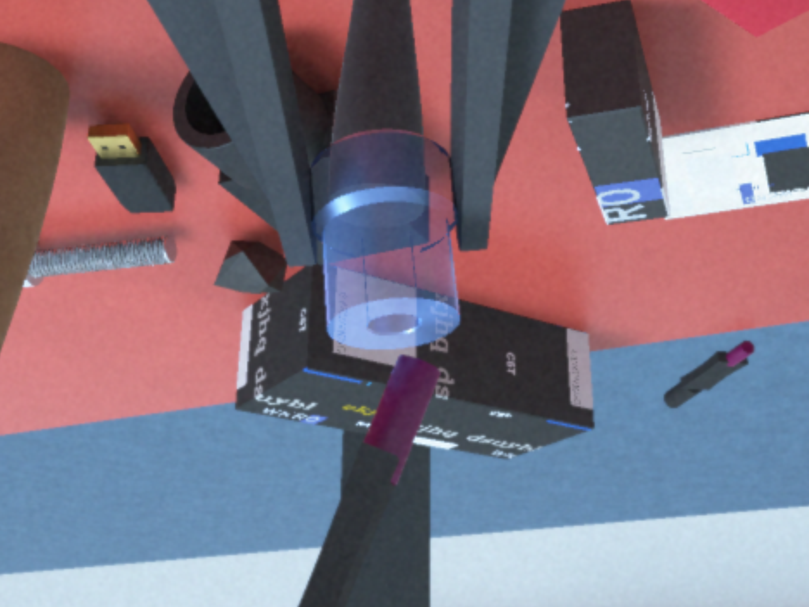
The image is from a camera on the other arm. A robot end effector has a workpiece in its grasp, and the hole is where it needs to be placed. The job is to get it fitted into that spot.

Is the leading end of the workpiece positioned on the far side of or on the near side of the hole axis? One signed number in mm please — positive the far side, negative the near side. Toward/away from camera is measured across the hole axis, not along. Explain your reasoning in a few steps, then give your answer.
Tip at (420, 363), hole at (394, 325)
Gap along the axis ≈ 4.9 mm
Pushed straight in, it lands at (416, 331)
Its miss has a component of 8.6 px to the far side
Scale that way ≈ 2.64 px/mm
Offset = 8.6 / 2.64 = 3.3 mm
Answer: +3.3

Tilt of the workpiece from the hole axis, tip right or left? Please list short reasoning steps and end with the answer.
Tip at (420, 363)
30 mm back along its center line: (336, 570)
If it were straight, that would be at (441, 582)
The difference has a component of 104.1 px left
At about 7.62 px/mm, that's 104.1 / 7.62 = 13.7 mm
Its rear end leans asin(13.7 / 30) = 27° that way, so its tip points right
Answer: right

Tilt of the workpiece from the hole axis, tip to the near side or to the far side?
near side
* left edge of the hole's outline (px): (368, 327)
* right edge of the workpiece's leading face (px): (441, 371)
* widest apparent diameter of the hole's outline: 52 px
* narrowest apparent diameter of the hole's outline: 20 px
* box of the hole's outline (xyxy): [368, 314, 419, 334]
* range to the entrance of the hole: 15.8 cm
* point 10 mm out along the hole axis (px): (399, 392)
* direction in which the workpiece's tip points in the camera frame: [0.37, -0.88, 0.31]
